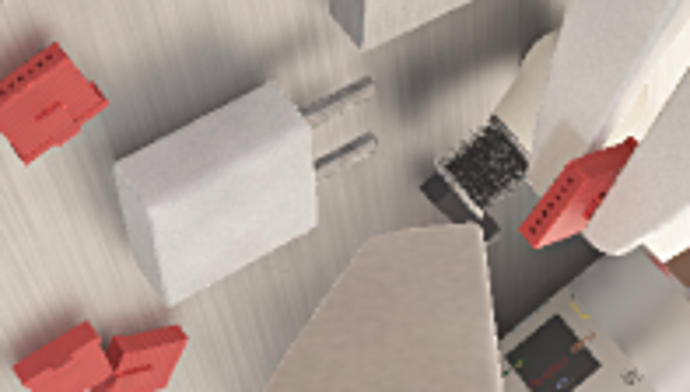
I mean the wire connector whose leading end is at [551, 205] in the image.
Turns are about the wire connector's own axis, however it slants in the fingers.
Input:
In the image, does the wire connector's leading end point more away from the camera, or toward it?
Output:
toward
